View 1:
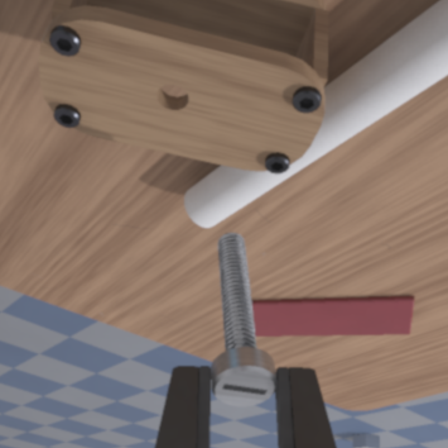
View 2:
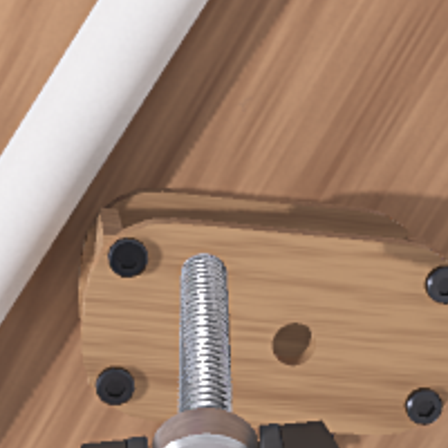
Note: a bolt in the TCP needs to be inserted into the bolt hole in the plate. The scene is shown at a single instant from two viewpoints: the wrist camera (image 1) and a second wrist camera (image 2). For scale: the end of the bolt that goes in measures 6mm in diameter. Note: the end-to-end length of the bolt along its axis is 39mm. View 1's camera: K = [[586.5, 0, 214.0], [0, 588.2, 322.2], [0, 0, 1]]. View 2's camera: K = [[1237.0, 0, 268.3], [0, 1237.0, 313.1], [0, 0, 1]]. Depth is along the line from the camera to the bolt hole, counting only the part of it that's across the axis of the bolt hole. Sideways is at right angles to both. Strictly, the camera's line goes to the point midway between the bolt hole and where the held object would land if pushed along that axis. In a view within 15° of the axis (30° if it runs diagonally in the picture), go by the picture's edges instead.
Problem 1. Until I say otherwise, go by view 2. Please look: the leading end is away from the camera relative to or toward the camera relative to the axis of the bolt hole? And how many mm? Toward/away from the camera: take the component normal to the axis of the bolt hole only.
toward, 22.7 mm

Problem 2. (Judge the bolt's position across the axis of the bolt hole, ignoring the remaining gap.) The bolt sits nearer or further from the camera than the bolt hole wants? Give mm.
Nearer, 22.7 mm.

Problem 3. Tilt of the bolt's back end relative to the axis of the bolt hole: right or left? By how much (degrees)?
left, 14 degrees

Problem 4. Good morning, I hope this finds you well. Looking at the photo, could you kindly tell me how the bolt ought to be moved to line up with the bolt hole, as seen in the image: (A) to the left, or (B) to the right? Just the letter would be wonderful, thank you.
B

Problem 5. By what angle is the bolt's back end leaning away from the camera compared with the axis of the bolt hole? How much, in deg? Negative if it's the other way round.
13
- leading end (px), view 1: x=231, y=242
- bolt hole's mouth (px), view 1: x=172, y=97
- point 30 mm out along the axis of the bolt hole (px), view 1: x=151, y=217
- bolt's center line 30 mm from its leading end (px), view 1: x=240, y=347
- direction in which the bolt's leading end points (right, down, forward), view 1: [-0.04, -0.73, 0.68]
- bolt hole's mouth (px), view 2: x=294, y=344
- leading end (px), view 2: x=204, y=271
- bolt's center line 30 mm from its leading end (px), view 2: x=205, y=421
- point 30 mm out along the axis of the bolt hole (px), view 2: x=337, y=415
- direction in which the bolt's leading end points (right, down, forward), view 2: [-0.05, -0.56, 0.82]
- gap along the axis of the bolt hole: 21.7 mm
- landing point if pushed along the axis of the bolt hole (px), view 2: x=186, y=234
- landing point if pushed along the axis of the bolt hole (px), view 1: x=238, y=164

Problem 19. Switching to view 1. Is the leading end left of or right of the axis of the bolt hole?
right

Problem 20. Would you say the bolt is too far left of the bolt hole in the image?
No
